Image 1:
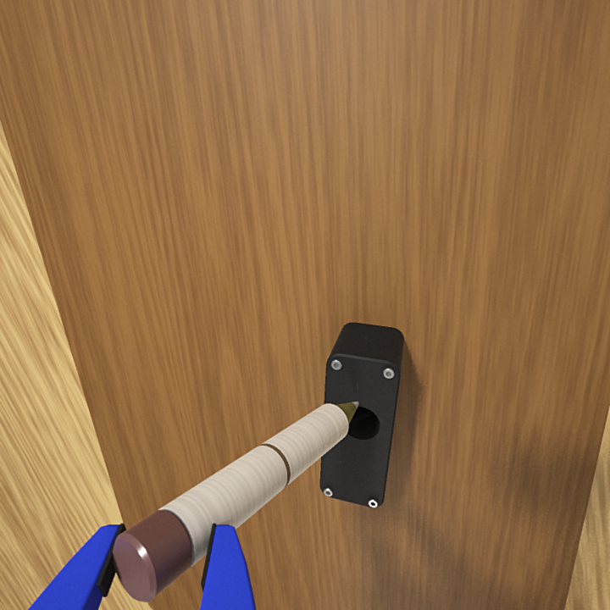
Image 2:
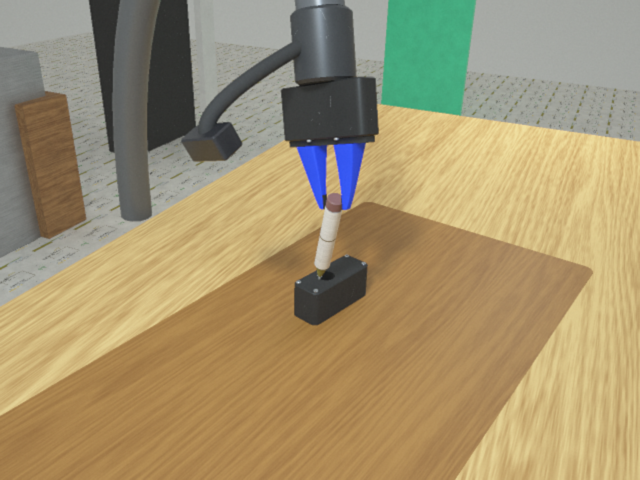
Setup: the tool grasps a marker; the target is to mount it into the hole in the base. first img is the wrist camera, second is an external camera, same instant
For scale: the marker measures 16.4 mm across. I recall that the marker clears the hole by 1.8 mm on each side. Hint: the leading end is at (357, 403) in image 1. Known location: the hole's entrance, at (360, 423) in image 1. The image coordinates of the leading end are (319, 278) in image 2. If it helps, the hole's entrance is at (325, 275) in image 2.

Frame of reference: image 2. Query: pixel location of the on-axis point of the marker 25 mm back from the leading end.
(322, 264)
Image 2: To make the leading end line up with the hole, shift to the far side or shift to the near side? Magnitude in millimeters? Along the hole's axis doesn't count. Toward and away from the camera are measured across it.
12 mm to the far side
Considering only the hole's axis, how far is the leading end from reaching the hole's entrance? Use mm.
3 mm
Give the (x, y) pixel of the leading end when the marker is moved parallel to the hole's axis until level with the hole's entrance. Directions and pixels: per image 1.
(358, 400)
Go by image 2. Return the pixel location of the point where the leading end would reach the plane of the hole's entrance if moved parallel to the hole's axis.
(319, 280)
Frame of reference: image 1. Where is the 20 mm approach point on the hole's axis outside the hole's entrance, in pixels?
(353, 450)
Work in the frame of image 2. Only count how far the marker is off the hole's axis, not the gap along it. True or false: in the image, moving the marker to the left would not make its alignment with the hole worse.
False
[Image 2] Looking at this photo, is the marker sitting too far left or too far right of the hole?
It's sitting too far left.
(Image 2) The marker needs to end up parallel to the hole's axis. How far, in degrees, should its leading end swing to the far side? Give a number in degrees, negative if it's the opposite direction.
-20
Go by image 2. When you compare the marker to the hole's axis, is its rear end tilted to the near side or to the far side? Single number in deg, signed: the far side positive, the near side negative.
-20
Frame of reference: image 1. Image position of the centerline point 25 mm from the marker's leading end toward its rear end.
(332, 421)
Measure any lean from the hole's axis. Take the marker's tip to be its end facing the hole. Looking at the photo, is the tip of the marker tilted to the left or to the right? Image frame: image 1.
To the right.
